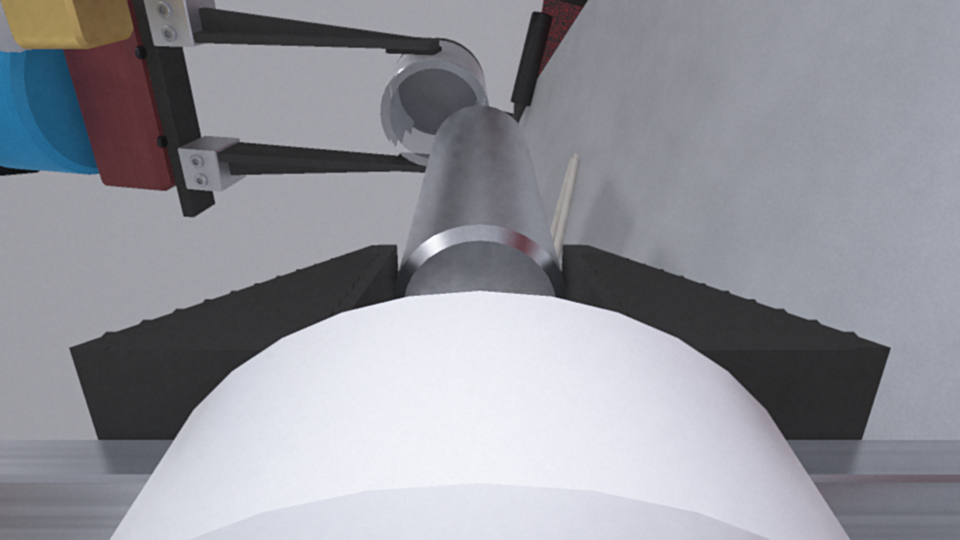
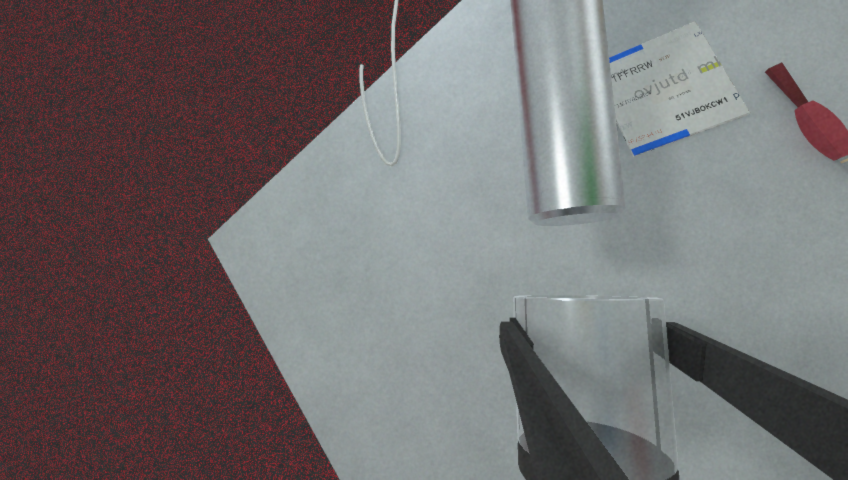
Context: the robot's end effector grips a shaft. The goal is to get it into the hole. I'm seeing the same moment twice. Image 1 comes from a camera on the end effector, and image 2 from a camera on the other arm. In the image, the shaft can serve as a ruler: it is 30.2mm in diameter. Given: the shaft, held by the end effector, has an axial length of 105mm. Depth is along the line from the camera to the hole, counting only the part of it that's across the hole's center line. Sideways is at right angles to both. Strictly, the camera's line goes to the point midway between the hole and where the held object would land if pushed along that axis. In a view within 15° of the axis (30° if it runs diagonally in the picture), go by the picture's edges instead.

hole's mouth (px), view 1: (435, 115)
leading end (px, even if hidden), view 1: (480, 151)
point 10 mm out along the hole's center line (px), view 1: (434, 123)
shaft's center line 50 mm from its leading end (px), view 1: (480, 203)
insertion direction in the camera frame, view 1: [-0.03, -0.47, 0.88]
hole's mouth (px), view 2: (582, 296)
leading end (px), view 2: (574, 220)
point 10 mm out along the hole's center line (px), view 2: (580, 261)
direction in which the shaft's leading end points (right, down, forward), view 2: [0.05, 0.99, -0.11]
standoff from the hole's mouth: 25.1 mm
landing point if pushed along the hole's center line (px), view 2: (578, 295)
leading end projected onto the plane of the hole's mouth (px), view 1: (477, 130)
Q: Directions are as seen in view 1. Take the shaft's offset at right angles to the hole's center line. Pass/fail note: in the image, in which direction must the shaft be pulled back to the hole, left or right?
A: Left
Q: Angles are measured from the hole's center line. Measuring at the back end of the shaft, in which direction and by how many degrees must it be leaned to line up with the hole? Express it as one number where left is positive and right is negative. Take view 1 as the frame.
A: -2°
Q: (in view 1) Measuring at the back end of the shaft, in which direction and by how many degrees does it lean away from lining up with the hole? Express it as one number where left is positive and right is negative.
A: +2°
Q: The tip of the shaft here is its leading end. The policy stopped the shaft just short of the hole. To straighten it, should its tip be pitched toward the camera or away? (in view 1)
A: Its tip should be pitched toward the camera.
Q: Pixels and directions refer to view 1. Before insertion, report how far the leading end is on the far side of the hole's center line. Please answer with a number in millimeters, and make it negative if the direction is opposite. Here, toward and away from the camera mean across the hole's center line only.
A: 4.9
